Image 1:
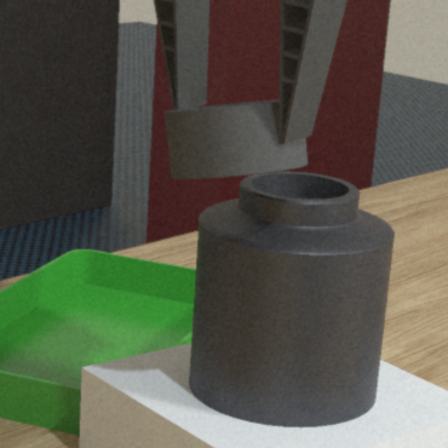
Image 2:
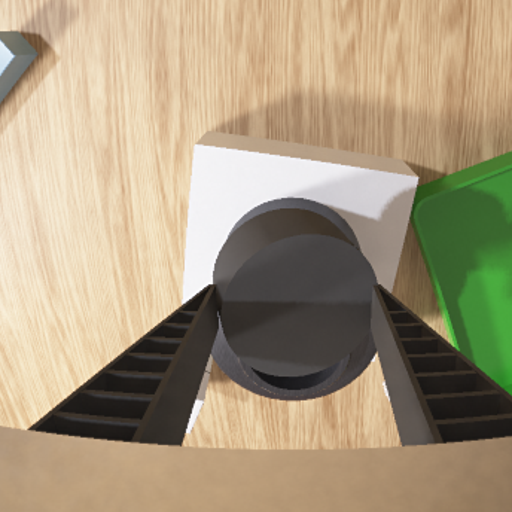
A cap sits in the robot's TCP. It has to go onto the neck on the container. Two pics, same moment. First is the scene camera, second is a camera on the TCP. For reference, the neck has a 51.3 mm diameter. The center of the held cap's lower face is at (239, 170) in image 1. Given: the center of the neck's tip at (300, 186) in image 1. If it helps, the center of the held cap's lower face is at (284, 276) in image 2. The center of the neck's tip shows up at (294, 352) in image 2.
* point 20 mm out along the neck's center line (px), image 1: (304, 139)
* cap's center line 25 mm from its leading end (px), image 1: (233, 107)
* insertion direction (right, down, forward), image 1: [-0.07, 0.94, 0.35]
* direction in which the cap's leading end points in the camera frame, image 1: [0.10, 0.98, 0.18]
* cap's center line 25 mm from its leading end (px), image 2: (302, 309)
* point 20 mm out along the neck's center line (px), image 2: (295, 380)
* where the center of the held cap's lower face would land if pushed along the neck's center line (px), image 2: (284, 262)
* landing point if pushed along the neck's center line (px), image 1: (237, 203)
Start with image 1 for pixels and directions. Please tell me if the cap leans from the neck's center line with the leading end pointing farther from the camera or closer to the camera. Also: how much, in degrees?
closer, 10 degrees
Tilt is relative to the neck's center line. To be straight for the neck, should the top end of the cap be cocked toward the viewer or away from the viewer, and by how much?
Toward the viewer, 10°
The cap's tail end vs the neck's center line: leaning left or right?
left
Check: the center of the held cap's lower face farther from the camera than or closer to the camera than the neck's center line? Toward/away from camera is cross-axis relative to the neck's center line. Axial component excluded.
closer
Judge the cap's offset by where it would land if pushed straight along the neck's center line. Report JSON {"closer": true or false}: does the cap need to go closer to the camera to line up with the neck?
{"closer": false}
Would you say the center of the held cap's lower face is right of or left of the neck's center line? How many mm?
left, 25 mm
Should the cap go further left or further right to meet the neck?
right
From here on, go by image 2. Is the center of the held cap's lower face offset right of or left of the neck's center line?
left
